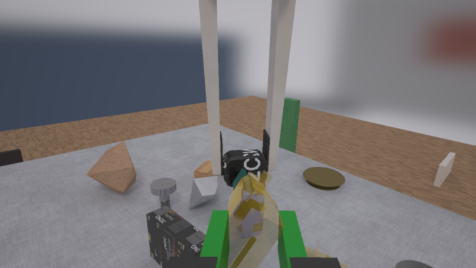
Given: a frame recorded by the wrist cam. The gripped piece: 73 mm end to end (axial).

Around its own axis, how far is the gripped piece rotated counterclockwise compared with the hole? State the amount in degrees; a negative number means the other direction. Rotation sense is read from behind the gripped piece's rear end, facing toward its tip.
-32

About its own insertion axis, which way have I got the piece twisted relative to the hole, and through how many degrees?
Clockwise, through 32 degrees.

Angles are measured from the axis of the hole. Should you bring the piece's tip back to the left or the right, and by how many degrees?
The left, 4°

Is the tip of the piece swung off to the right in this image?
Yes.

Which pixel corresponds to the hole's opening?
(238, 175)

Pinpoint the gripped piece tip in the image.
(245, 179)

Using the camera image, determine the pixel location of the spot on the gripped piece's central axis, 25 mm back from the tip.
(247, 196)

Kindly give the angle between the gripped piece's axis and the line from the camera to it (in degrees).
26

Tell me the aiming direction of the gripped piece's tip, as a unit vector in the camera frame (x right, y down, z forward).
[-0.09, -0.29, 0.95]

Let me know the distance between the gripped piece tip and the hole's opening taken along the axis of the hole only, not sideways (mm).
9.6

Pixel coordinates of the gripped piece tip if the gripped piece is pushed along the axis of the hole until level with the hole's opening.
(243, 173)
